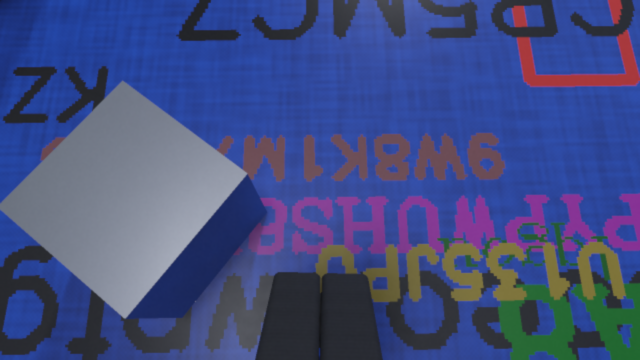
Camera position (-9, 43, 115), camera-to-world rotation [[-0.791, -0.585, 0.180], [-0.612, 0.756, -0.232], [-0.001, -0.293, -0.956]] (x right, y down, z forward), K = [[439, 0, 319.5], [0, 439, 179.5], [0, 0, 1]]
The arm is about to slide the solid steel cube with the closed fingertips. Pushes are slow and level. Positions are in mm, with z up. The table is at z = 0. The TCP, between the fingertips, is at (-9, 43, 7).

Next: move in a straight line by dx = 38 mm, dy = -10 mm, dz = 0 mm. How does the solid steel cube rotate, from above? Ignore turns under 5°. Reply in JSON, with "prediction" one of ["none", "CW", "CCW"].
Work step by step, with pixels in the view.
The push goes from (320, 314) to (228, 188).
In the view, it goes mostly up.
The center of mass is at (155, 210). Projected to the push's height, it's at (169, 219).
The push's line passes right of the center of mass.
Pushing up, right of the center of mass, turns it counterclockwise.
Answer: {"prediction": "CCW"}

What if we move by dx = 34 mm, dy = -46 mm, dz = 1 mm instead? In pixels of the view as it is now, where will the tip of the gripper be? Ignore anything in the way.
(326, 93)

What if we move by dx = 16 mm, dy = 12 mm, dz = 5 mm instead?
(230, 311)
